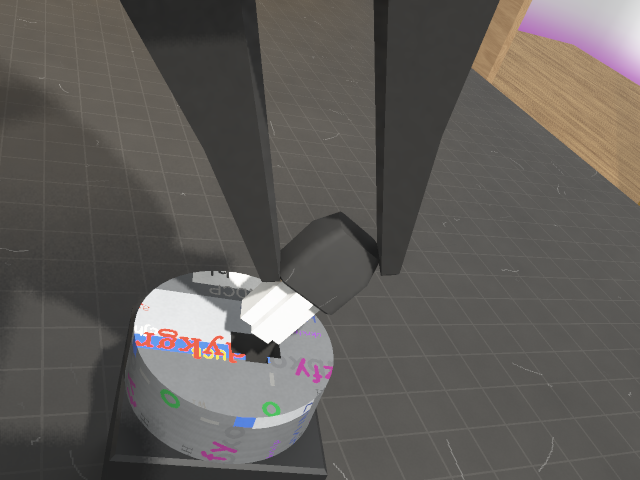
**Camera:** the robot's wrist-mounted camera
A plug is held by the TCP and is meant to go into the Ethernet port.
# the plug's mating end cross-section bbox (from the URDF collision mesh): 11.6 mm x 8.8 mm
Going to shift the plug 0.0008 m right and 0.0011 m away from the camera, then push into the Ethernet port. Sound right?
No. Tilt the plug's tail end 25.9° left and 7.4° toward the camera, pivoting on its bottom. Twist it 6.7° counterclockwise, as seen from its tail end. Then make that move, and guide it straight in.
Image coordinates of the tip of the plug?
(259, 322)
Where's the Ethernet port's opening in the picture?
(255, 344)
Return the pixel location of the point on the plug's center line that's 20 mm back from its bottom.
(319, 270)
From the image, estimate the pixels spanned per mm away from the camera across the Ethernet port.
2.9
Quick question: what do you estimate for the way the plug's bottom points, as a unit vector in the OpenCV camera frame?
[-0.69, 0.62, 0.36]
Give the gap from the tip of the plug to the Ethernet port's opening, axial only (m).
0.0079 m
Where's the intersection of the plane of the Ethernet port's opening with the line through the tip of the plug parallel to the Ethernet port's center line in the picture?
(251, 346)
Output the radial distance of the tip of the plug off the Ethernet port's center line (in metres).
0.0013 m
